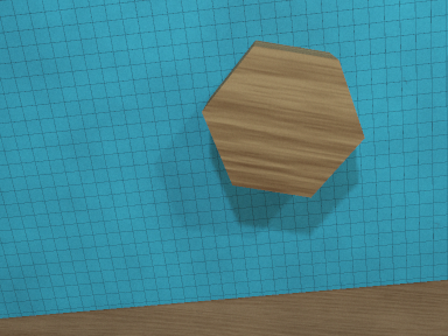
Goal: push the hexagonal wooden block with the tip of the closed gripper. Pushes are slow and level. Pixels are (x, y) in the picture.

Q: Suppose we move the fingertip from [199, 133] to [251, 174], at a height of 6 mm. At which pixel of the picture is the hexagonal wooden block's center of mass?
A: [282, 116]

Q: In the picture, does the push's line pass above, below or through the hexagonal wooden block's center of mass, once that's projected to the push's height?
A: Below it

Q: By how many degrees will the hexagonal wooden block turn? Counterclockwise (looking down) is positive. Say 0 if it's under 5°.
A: 22
